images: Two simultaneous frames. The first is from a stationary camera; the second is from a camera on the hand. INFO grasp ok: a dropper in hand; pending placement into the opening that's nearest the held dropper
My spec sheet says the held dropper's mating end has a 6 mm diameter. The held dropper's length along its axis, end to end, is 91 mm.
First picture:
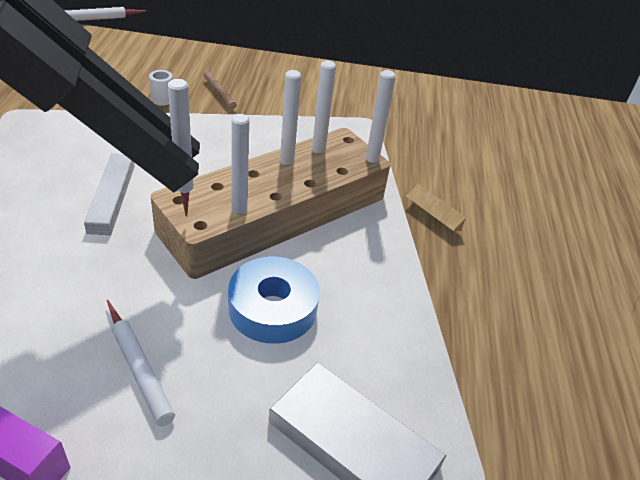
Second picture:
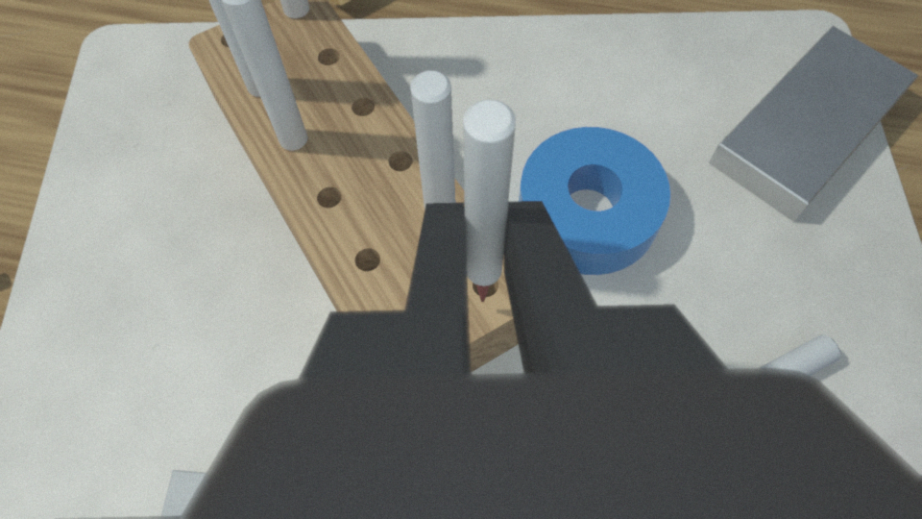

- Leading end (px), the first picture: [186, 215]
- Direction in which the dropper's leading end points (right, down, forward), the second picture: [0.01, 0.44, 0.90]
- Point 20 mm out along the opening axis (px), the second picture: [486, 257]
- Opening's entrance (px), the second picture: [485, 285]
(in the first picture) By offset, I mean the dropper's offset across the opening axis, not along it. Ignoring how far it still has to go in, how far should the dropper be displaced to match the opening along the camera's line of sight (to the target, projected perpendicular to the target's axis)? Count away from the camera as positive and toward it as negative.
-2 mm
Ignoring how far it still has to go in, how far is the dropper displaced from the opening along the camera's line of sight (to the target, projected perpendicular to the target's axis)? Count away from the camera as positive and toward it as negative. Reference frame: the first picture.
+2 mm
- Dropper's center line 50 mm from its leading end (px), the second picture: [485, 221]
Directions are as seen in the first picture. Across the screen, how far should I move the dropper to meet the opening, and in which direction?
8 mm to the right
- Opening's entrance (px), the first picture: [200, 225]
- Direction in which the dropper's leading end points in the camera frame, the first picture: [-0.10, 0.72, 0.68]
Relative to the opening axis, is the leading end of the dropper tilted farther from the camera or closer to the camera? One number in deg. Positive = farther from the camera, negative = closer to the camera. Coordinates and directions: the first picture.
0
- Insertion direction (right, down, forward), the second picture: [0.01, 0.44, 0.90]
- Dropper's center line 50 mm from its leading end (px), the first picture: [182, 148]
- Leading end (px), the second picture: [482, 300]
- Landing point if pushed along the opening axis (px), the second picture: [482, 308]
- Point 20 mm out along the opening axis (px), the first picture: [199, 200]
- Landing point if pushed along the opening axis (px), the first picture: [187, 224]
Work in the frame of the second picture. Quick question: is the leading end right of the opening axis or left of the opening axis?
Left
